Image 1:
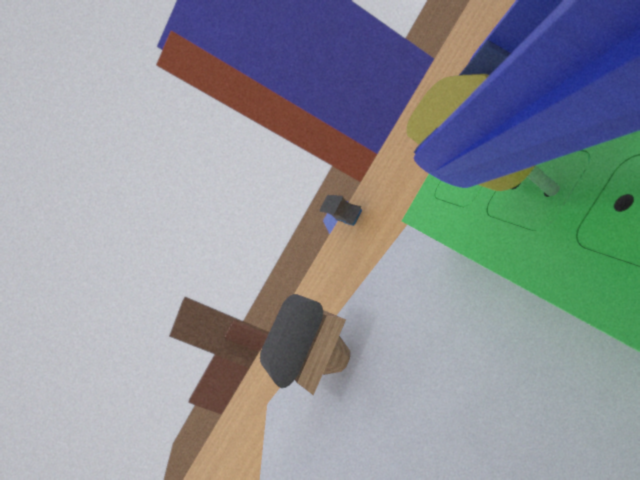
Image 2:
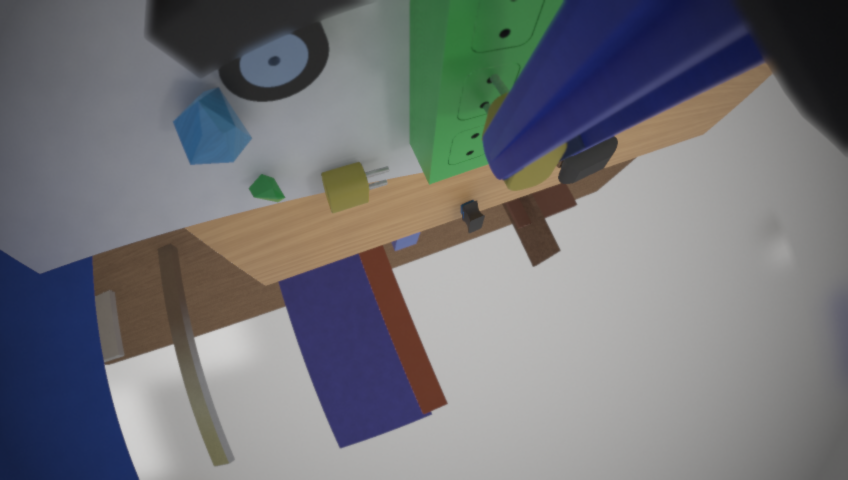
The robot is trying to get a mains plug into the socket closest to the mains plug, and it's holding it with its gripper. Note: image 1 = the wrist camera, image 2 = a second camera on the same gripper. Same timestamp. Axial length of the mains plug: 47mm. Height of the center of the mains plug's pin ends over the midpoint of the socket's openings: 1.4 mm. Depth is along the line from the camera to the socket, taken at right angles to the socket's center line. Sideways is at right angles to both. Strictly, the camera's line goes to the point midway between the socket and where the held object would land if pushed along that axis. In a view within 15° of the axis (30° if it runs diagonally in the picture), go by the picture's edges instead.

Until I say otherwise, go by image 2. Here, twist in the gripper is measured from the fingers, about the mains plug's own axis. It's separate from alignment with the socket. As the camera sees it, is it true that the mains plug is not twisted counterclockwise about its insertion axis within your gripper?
Yes

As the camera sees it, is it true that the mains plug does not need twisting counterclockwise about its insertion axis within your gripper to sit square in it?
No

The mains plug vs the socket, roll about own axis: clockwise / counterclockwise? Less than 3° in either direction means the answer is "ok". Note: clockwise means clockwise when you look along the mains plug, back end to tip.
ok

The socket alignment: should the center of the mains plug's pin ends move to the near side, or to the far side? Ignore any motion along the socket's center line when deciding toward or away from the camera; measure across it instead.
Far side

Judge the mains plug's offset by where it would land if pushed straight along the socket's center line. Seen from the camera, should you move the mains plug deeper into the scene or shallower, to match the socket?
Deeper

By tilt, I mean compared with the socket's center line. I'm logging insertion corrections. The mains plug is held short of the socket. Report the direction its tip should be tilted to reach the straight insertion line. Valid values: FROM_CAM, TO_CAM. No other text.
TO_CAM

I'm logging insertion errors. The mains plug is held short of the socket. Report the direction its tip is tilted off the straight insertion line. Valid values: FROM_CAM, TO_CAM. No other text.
FROM_CAM
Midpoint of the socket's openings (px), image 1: (532, 186)
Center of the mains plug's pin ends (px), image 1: (533, 185)
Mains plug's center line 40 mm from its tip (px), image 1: (457, 119)
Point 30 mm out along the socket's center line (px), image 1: (467, 144)
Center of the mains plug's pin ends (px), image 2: (490, 91)
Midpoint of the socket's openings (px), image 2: (487, 92)
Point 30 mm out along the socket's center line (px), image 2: (518, 141)
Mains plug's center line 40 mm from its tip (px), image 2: (530, 155)
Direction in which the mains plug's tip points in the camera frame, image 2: [-0.31, -0.87, 0.39]
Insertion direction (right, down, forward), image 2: [-0.38, -0.89, 0.27]
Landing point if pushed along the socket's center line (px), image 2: (488, 89)
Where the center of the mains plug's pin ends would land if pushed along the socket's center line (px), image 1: (536, 187)

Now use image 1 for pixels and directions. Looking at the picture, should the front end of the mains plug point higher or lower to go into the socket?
higher

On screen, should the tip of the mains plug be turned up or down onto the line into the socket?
up

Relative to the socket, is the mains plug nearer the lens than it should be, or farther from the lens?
Nearer
